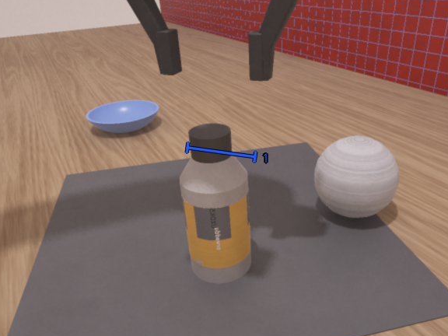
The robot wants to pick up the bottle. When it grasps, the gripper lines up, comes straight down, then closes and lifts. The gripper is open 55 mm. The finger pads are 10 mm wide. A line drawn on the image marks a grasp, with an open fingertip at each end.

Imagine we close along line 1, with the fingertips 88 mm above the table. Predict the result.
It slips out as the fingers close.
